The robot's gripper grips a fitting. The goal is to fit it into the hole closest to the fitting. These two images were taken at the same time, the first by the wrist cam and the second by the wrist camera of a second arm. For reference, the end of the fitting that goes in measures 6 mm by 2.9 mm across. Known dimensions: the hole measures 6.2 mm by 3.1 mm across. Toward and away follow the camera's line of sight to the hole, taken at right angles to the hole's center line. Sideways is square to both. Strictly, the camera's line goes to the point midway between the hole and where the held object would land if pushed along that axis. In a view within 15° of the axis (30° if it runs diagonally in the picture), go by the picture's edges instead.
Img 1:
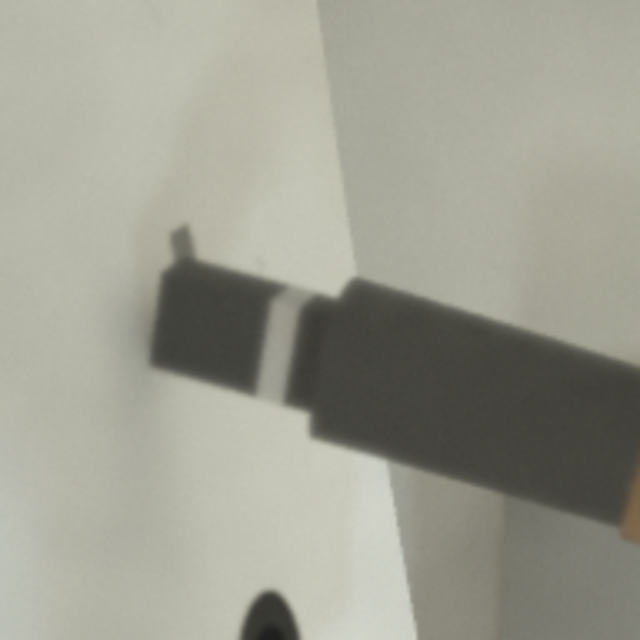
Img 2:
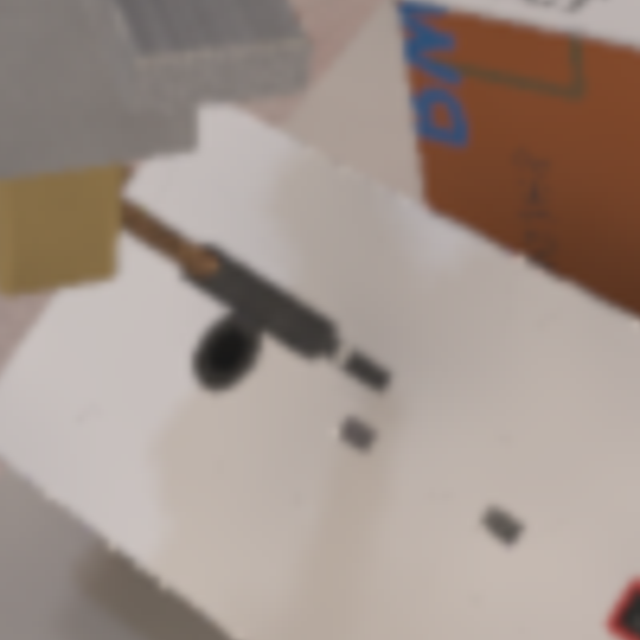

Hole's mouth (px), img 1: (188, 277)
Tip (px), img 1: (164, 310)
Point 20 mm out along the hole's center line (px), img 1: (502, 246)
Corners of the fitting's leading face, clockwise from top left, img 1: (160, 269), (182, 255), (168, 349), (147, 366)
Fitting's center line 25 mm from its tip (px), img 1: (579, 432)
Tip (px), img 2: (379, 379)
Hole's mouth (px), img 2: (356, 433)
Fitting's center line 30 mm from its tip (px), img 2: (192, 258)
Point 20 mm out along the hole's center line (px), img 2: (260, 375)
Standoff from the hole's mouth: 1.7 mm
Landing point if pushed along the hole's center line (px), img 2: (386, 384)
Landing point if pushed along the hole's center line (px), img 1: (138, 314)
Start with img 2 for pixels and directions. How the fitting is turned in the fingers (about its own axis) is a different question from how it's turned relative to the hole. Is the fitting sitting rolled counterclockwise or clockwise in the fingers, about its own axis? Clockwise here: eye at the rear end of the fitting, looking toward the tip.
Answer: Counterclockwise
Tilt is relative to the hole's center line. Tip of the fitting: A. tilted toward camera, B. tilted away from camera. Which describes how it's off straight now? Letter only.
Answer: A
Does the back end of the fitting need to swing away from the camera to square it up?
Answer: No
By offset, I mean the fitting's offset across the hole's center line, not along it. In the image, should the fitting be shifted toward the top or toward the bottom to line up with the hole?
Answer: Toward the bottom
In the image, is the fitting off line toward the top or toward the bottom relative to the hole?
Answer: Toward the top
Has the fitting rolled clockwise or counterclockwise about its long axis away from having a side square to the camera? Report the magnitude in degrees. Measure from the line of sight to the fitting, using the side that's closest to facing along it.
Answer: Unclear from this view: probably between 19° clockwise and 24° counterclockwise. I'd look again from closer, or from another side.
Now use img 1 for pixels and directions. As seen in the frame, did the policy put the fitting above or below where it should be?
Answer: Below
